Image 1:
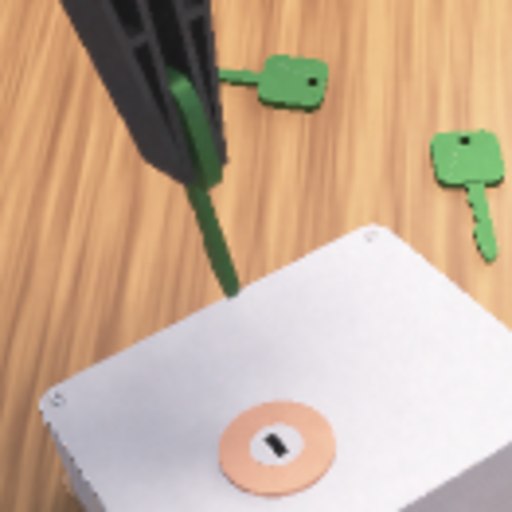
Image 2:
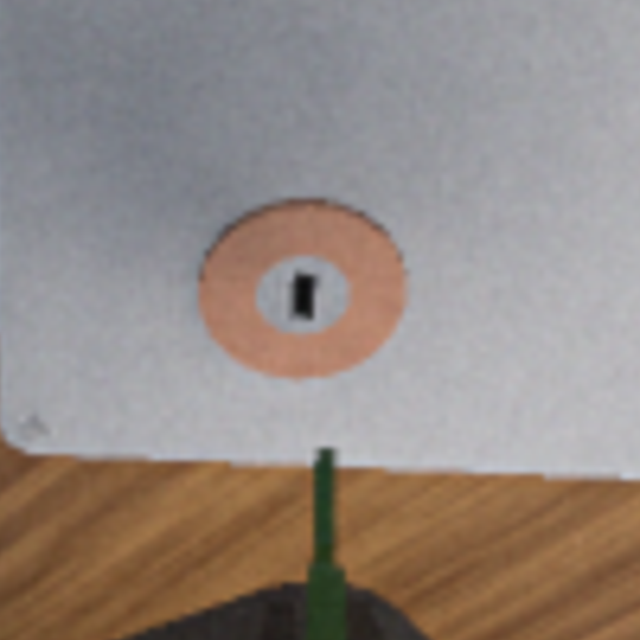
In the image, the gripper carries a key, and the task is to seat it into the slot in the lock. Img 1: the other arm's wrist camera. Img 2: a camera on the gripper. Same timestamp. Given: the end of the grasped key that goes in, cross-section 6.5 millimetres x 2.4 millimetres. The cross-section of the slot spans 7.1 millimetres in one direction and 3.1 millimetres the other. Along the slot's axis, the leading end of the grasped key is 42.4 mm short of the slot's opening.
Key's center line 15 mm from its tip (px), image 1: (212, 239)
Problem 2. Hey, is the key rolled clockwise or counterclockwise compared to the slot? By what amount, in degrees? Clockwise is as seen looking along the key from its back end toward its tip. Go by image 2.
Hard to tell from this view: probably between 28° clockwise and 10° counterclockwise. I'd look again from closer, or from another side.
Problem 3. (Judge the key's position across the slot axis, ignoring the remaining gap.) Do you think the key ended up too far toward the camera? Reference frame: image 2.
Yes
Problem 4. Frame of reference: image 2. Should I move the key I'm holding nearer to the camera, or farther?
I should move it farther.
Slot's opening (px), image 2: (302, 295)
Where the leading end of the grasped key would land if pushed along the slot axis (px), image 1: (259, 426)
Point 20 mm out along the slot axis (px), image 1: (265, 387)
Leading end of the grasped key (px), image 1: (231, 294)
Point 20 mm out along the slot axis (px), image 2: (310, 387)
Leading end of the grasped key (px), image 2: (326, 455)
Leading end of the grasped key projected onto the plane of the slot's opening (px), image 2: (307, 249)
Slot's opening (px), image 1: (276, 445)
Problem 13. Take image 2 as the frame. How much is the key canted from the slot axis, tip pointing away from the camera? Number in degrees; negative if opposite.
5
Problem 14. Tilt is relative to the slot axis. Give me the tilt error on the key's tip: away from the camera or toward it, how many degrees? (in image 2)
Away from the camera, 5°
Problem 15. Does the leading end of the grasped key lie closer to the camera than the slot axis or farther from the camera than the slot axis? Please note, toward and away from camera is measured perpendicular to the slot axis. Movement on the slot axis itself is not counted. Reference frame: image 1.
Farther
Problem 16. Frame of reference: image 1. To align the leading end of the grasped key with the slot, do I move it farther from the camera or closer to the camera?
Closer
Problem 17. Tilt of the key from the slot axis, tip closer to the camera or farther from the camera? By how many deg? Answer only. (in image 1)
2° closer
